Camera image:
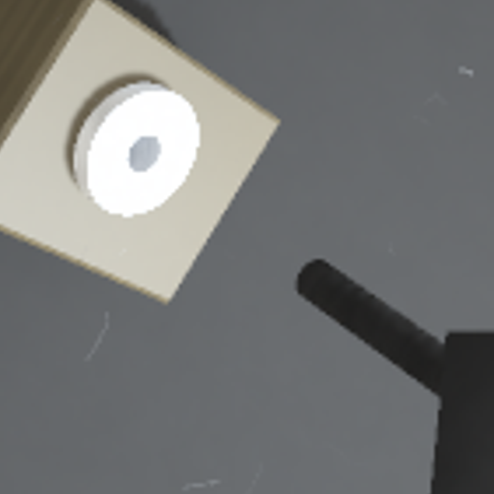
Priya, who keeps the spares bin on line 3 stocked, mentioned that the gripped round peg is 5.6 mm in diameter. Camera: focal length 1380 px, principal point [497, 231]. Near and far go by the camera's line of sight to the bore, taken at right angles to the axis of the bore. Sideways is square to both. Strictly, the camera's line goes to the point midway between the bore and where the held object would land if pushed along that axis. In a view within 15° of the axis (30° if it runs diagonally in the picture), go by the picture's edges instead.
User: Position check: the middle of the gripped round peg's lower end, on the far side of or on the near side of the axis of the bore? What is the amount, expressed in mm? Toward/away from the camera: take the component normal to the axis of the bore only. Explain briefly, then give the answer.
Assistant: Leading end at [313, 278], bore at [144, 153]
Gap along the axis ≈ 44.4 mm
Pushed straight in, it lands at [108, 149]
Its miss has a component of 32.3 px to the near side
Scale that way ≈ 4.95 px/mm
Offset = 32.3 / 4.95 = 6.5 mm
Answer: 6.5 mm to the near side

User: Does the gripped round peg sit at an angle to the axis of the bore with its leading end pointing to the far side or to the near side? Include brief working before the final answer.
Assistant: Leading end at [313, 278]
20 mm back along its center line: [409, 346]
If it were straight, that would be at [424, 348]
The difference has a component of 11.9 px to the near side
At about 4.28 px/mm, that's 11.9 / 4.28 = 2.8 mm
Its back end leans asin(2.8 / 20) = 8° that way, so its leading end points to the far side
Answer: Far side

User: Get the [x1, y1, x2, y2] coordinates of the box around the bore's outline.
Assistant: [126, 134, 161, 172]

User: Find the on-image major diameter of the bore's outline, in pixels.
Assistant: 42

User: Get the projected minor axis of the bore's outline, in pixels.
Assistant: 30

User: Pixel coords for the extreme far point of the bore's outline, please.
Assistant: [157, 161]

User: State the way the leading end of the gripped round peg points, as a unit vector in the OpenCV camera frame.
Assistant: [-0.67, -0.39, 0.63]

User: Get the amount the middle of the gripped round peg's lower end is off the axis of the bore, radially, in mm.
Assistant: 6.9
